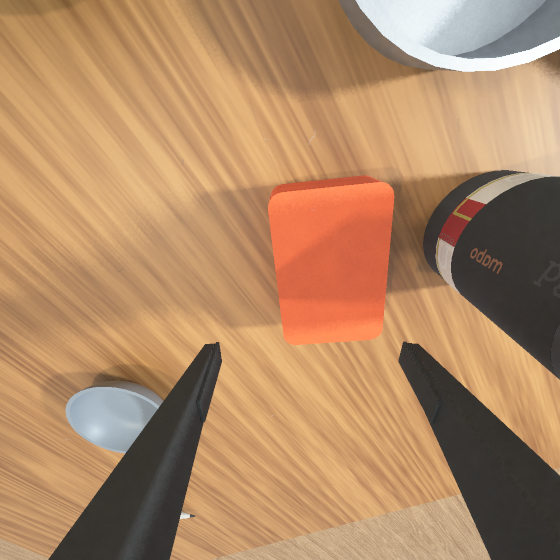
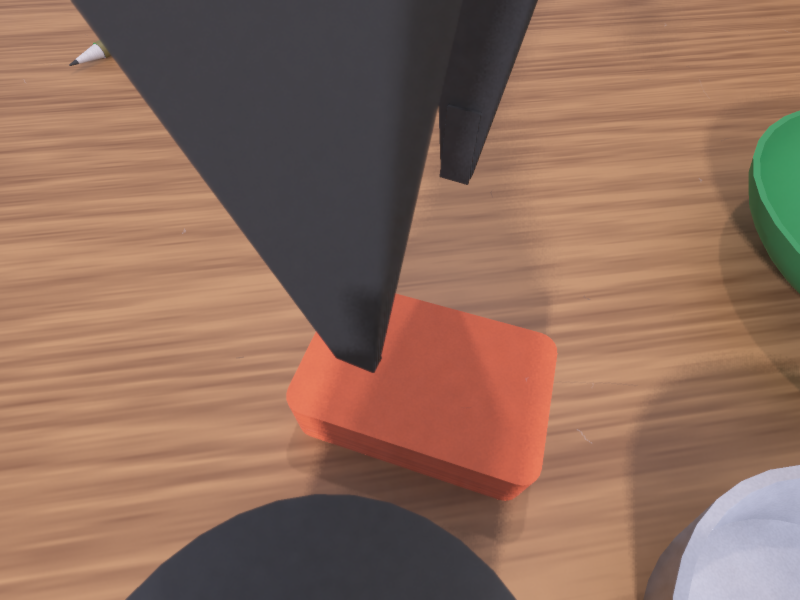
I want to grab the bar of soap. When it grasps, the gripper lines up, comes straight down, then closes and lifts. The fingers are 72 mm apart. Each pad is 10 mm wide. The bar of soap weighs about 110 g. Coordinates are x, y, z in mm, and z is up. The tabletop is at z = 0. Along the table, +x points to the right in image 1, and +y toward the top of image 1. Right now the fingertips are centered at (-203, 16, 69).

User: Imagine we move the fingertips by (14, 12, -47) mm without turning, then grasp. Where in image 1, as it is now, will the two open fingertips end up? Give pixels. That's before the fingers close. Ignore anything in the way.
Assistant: (263, 274) and (398, 273)

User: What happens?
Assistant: It's held firmly, and lifts cleanly.

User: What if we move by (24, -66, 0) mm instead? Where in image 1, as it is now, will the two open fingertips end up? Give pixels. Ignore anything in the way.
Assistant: (280, 450) and (421, 450)

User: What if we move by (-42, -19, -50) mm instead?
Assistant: (172, 318) and (291, 317)
